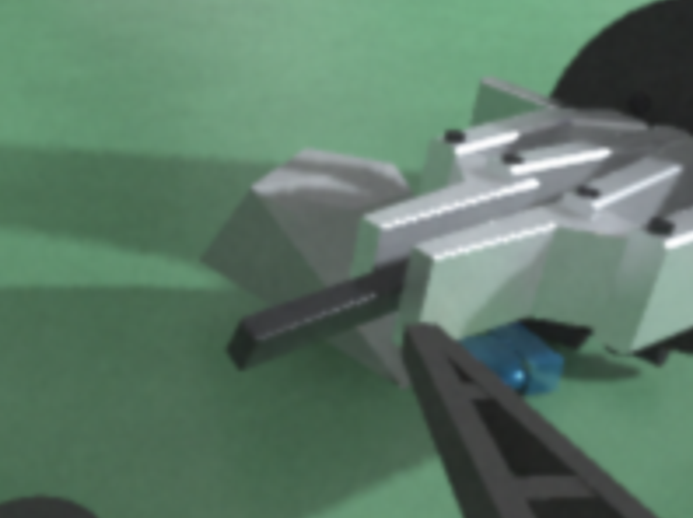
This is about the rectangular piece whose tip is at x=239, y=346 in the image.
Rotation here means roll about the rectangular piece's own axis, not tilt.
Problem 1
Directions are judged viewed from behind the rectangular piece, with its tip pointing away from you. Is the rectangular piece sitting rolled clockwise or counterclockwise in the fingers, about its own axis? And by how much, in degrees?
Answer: 22° counterclockwise
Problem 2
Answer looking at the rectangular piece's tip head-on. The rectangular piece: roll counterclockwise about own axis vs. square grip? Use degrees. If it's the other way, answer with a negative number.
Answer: -22
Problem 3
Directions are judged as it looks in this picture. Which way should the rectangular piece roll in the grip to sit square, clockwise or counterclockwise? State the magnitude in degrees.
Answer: 22° counterclockwise
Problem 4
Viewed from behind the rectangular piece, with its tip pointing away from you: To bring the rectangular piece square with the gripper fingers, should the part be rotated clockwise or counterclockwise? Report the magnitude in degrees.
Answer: 22° clockwise
